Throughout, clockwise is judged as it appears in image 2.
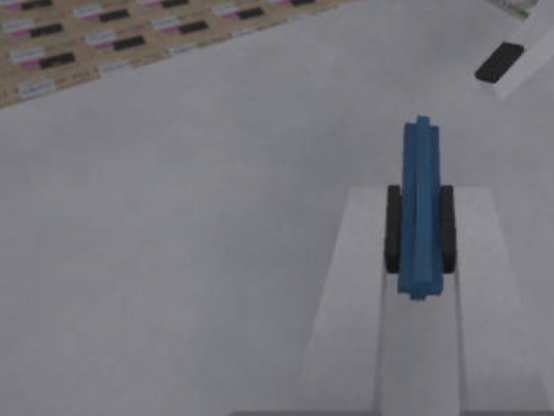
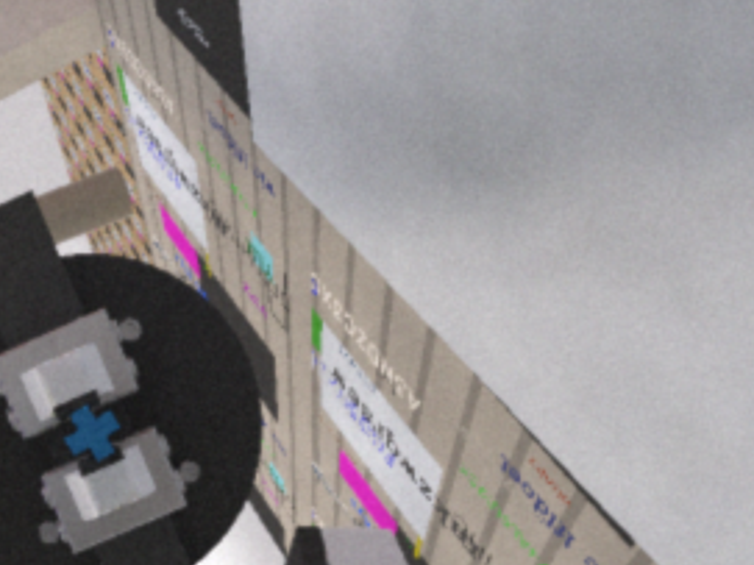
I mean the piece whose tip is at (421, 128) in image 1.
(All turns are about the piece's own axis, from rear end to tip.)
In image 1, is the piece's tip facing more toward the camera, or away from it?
Away

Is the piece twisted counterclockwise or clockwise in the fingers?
Counterclockwise
